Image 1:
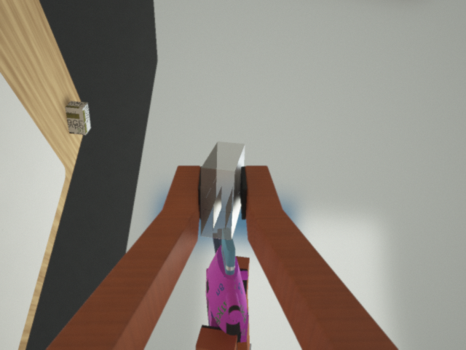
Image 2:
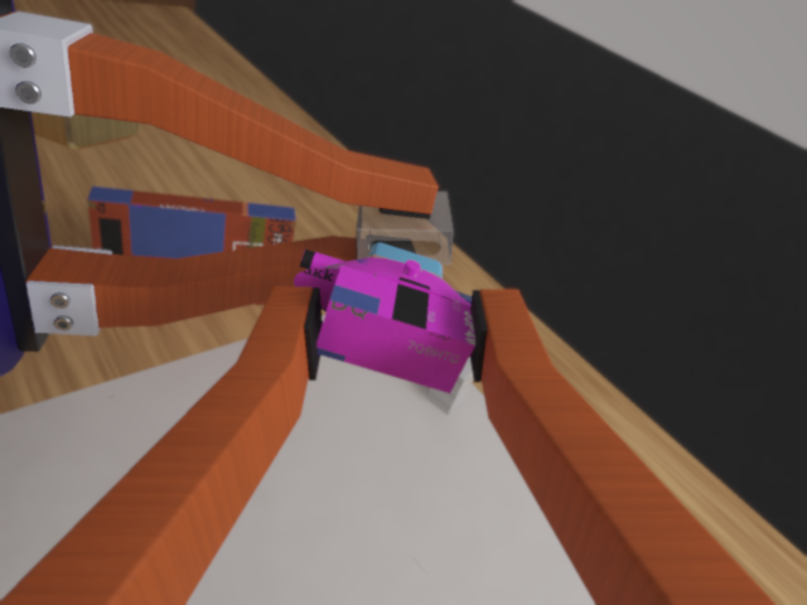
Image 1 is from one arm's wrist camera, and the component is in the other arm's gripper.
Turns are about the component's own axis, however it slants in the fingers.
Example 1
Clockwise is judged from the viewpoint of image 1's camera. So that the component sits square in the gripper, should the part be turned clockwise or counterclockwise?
clockwise
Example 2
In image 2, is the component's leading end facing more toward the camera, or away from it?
away
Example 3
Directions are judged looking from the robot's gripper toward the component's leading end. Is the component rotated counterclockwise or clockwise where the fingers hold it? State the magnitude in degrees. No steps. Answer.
clockwise, 17°
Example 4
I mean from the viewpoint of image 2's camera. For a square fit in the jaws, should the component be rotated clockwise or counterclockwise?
counterclockwise
